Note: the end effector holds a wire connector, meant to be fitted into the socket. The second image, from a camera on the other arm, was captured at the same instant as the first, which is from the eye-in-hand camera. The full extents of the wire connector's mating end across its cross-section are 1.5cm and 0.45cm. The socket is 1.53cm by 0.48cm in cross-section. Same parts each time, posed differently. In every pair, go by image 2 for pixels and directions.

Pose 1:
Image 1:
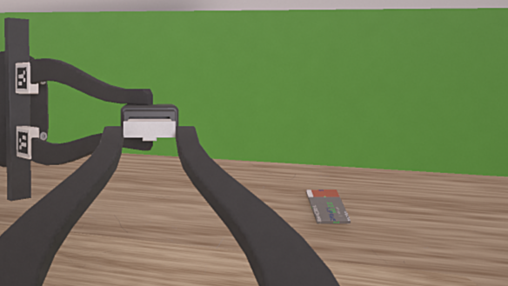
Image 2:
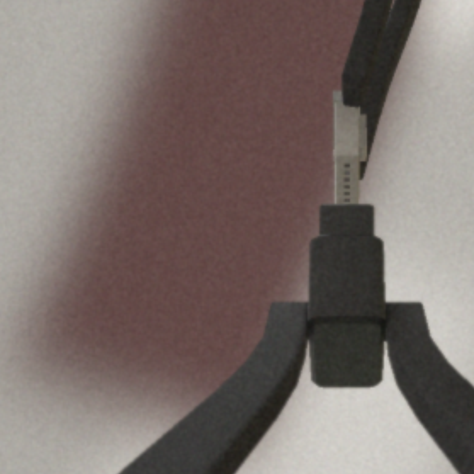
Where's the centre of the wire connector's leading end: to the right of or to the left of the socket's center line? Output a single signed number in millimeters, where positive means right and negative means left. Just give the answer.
0.0
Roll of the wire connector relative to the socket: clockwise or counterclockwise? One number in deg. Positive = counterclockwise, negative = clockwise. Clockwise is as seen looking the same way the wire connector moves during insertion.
0
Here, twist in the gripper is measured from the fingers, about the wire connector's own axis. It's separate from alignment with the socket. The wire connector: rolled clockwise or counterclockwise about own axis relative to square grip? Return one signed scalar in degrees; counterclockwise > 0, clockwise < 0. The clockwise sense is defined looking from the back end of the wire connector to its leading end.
0
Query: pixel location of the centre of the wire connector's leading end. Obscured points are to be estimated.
(346, 183)
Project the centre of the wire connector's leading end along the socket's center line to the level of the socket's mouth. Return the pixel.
(346, 237)
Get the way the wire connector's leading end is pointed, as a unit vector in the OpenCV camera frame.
[0.00, 0.80, -0.59]

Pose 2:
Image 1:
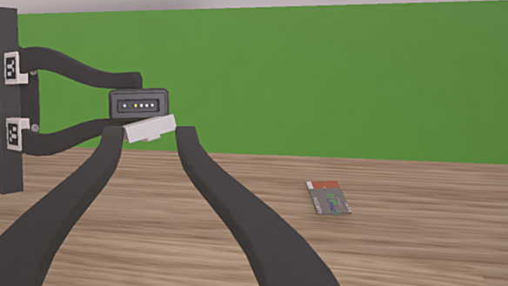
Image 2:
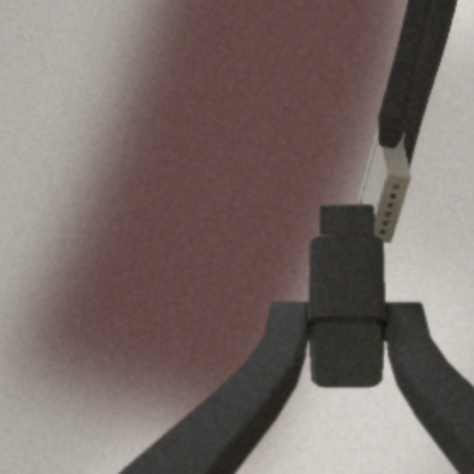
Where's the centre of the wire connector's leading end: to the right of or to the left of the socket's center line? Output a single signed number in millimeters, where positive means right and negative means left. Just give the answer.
7.6
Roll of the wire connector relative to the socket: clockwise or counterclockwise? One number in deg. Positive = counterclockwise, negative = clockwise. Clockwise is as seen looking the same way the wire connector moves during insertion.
13
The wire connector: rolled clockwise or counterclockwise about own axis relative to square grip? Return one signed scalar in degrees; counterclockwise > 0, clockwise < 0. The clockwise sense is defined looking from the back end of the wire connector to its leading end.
15
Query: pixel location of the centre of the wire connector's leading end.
(389, 209)
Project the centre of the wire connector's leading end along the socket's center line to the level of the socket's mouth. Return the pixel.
(390, 237)
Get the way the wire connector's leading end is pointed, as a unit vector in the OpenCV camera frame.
[0.08, 0.59, -0.81]

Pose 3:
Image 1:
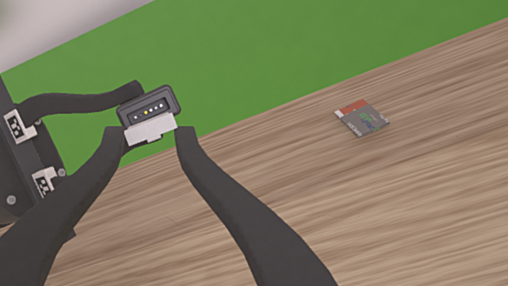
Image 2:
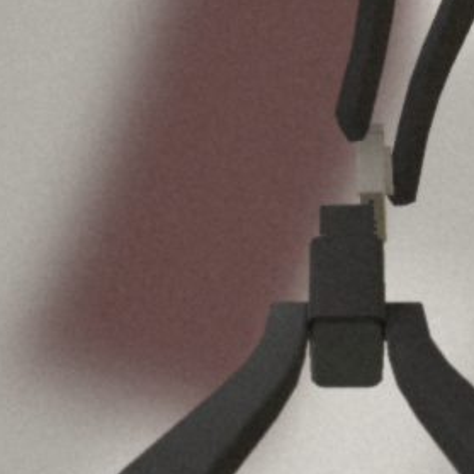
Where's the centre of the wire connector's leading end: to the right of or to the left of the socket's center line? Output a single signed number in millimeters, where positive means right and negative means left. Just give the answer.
4.6
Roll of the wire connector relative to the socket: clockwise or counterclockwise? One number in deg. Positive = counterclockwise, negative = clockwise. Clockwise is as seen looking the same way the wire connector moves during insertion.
-4
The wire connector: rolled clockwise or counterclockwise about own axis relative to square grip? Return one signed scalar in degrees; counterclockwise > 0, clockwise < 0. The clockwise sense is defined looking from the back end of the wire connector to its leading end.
21
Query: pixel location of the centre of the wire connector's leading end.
(372, 219)
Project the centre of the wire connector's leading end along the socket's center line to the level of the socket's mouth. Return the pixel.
(373, 232)
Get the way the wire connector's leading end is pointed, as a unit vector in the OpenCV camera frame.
[0.00, 0.80, -0.59]
